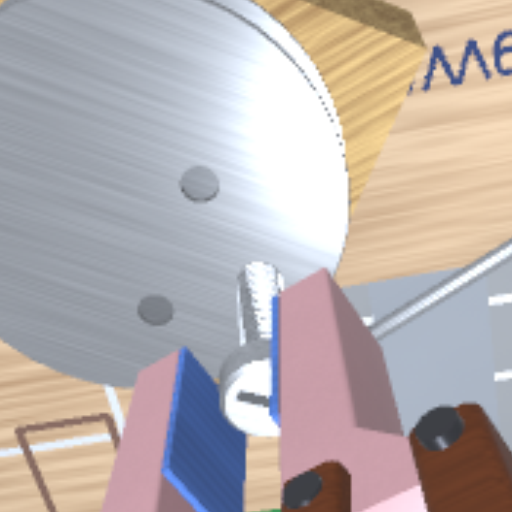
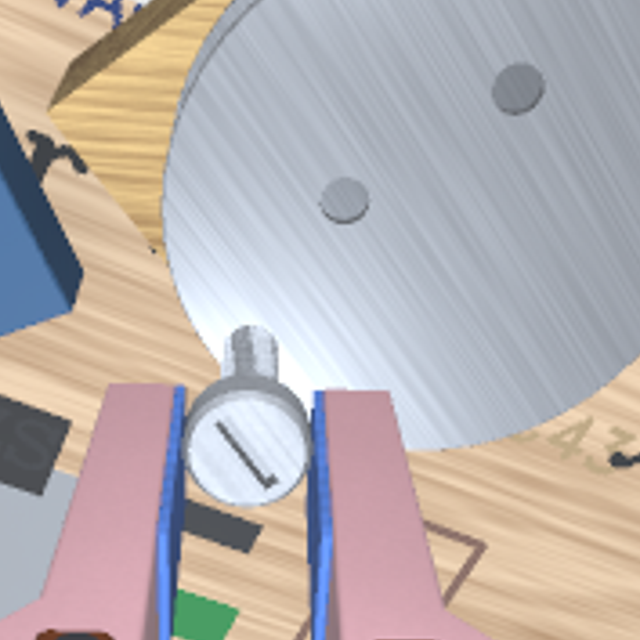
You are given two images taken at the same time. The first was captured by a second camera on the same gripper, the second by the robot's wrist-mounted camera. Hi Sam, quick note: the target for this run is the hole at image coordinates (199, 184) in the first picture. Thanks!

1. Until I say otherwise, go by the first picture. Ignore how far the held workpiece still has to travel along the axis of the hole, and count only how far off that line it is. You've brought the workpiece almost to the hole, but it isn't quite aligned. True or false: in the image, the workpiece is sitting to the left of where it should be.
False
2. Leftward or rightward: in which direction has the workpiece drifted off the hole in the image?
Rightward
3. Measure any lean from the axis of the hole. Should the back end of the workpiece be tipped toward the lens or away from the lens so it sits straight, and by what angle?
Toward the lens, 5°
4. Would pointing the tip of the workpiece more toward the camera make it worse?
Yes
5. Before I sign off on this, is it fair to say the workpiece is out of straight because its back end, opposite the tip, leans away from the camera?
Yes
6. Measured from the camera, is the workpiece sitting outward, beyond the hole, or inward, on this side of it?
Inward
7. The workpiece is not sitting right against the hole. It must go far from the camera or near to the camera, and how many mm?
Far from the camera, by 9.3 mm.
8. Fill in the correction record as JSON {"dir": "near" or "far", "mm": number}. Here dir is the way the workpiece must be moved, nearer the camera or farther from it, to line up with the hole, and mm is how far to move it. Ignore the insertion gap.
{"dir": "far", "mm": 9.3}
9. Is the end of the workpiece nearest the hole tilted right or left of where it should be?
left
